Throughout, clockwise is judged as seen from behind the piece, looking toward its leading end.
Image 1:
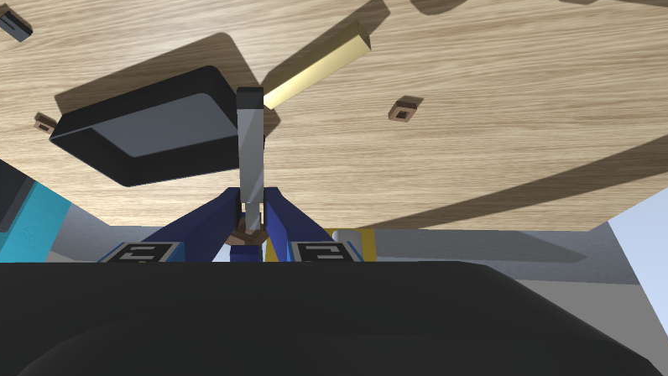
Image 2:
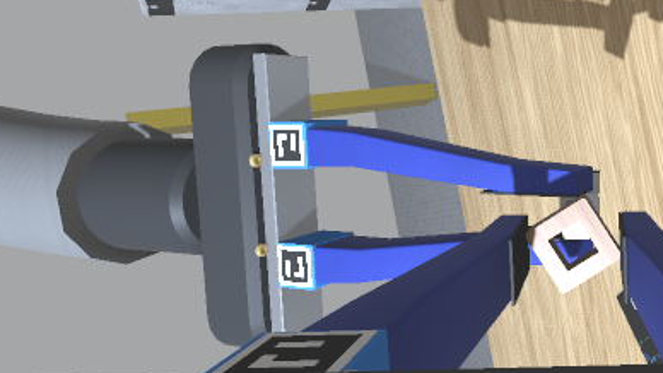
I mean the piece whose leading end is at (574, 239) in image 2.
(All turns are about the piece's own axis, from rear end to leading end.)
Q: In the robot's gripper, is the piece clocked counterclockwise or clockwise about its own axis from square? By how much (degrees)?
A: Counterclockwise, 31 degrees
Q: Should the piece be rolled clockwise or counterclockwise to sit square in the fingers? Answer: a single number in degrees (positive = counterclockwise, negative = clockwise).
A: -31
